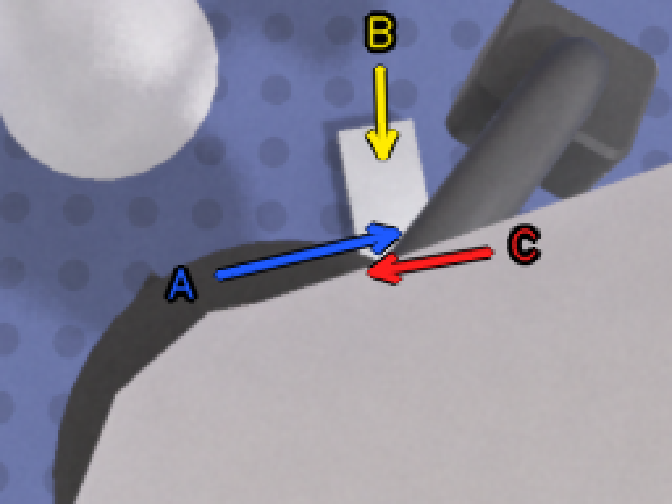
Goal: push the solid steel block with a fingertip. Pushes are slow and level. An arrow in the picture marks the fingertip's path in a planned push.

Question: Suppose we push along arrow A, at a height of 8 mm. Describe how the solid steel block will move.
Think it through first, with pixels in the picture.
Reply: The push goes from [219, 275] to [394, 234].
In the picture, it goes mostly right.
The center of mass is at [386, 198].
The push's line passes below the center of mass.
Pushing right, below the center of mass, turns it counterclockwise.
Answer: It slides, and turns counterclockwise by about 50° (seen from above).
